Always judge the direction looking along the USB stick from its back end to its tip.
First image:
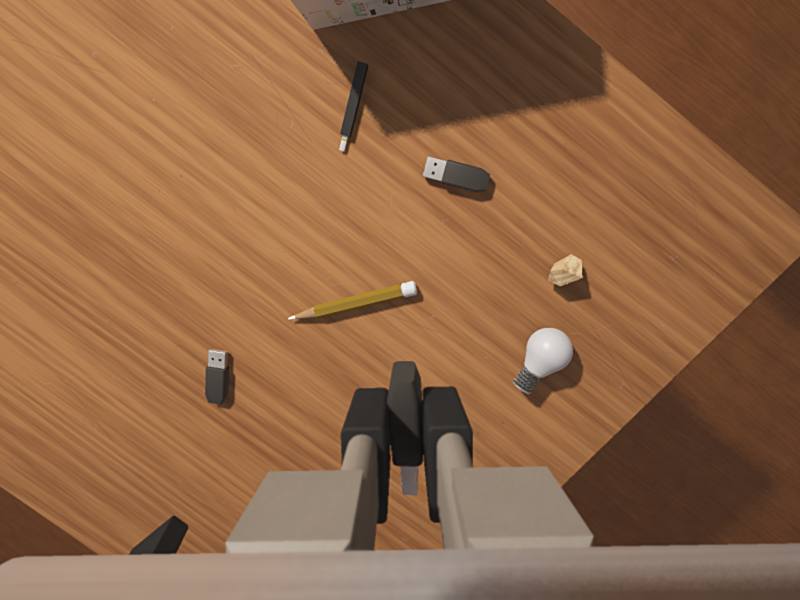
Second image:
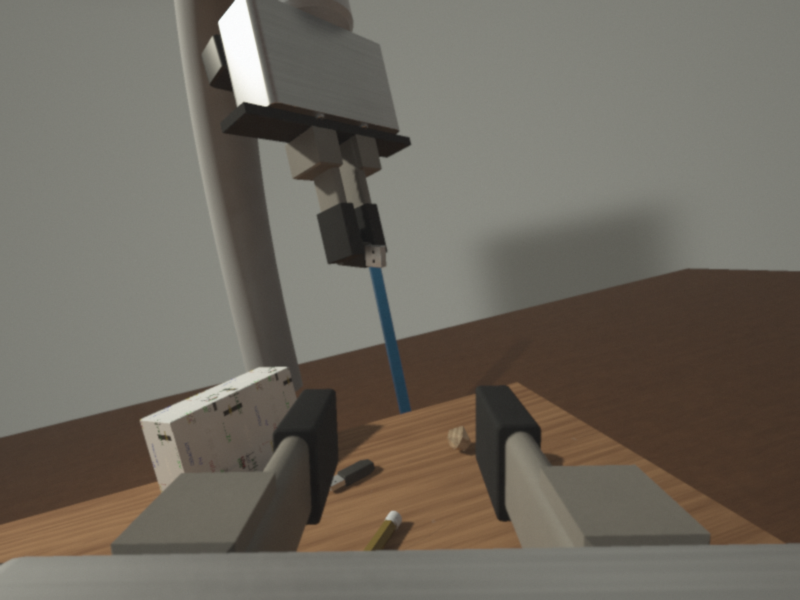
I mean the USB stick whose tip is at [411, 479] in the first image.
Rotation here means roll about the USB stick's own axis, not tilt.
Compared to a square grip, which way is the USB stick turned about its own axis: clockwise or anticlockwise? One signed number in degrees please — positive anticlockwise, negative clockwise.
-5
